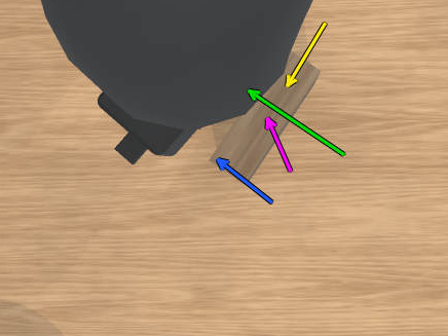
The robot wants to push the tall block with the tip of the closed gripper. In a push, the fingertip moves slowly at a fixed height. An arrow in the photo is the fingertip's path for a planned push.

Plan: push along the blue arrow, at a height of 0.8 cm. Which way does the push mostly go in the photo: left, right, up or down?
left

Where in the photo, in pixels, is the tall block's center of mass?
[265, 119]

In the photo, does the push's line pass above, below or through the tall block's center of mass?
Below it

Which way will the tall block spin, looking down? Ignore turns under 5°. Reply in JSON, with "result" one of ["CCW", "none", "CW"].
{"result": "CW"}
